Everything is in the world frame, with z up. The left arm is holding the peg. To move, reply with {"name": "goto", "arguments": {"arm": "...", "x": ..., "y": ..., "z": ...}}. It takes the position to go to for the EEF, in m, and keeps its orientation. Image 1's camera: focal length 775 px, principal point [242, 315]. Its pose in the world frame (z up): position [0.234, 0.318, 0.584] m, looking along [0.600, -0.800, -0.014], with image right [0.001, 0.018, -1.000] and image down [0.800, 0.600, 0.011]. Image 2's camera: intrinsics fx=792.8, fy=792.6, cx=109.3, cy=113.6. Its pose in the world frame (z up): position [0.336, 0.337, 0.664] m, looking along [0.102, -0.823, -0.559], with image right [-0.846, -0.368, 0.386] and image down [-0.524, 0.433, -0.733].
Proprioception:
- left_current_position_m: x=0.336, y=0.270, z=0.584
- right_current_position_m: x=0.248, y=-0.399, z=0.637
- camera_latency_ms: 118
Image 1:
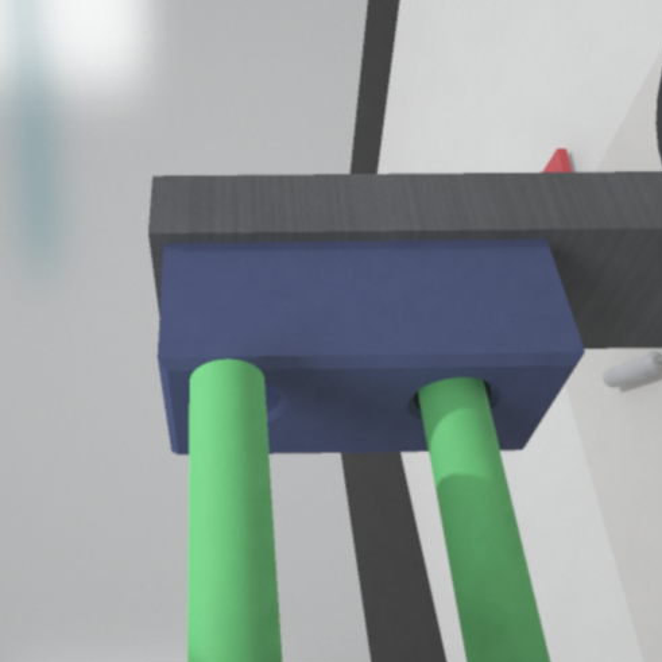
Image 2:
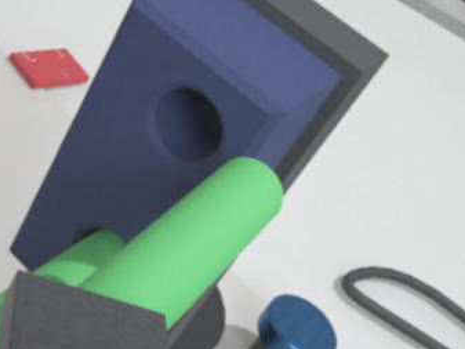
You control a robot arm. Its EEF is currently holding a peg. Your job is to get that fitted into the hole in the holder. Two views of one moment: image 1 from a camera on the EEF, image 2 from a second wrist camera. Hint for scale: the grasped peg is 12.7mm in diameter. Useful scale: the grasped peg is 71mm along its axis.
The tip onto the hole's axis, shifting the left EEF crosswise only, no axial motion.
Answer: {"name": "goto", "arguments": {"arm": "left", "x": 0.354, "y": 0.265, "z": 0.581}}

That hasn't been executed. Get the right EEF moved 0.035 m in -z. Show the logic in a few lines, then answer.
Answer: Now at x=0.248, y=-0.399, z=0.637
Move by x=0.000, y=0.000, z=-0.035
x: 0.248 + 0.000 = 0.248
y: -0.399 + 0.000 = -0.399
z: 0.637 - 0.035 = 0.602
So: {"name": "goto", "arguments": {"arm": "right", "x": 0.248, "y": -0.399, "z": 0.602}}
